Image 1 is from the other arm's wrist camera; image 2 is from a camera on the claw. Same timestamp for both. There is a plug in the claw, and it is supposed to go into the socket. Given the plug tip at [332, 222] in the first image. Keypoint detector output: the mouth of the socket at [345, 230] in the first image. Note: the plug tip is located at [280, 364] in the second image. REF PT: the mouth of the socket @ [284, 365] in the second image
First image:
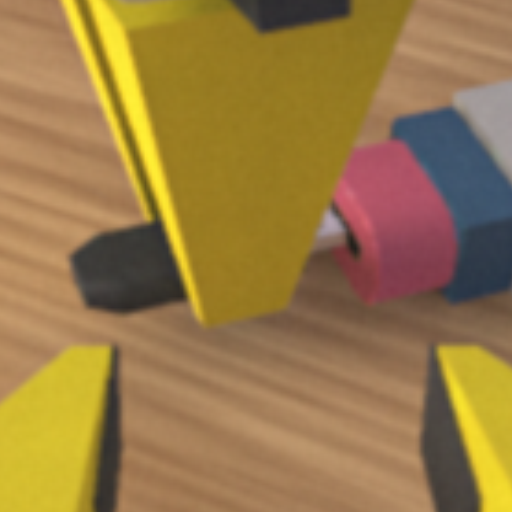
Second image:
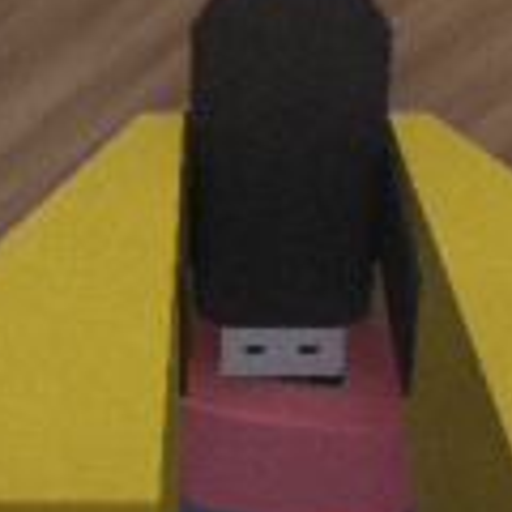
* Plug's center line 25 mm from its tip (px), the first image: [208, 250]
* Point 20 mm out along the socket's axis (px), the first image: [248, 253]
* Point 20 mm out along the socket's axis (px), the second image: [288, 230]
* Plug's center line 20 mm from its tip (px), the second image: [284, 225]
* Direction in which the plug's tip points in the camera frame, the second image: [0.00, 0.87, 0.50]
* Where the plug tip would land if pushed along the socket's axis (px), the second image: [279, 383]
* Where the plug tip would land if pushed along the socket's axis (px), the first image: [346, 218]
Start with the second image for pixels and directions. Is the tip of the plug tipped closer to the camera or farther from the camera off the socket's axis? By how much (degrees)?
0.0 degrees
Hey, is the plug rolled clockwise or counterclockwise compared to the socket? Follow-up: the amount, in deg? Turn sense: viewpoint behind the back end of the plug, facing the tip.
11.8 degrees counterclockwise
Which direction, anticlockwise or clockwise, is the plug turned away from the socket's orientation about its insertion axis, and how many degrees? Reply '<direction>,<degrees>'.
anticlockwise,11.8
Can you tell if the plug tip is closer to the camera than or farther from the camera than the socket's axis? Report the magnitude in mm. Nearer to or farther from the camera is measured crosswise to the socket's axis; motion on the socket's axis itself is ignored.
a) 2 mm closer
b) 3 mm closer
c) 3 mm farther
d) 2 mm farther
b
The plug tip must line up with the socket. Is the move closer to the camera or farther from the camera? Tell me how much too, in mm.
3 mm farther
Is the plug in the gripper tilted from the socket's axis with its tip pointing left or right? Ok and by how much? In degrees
0.0 degrees
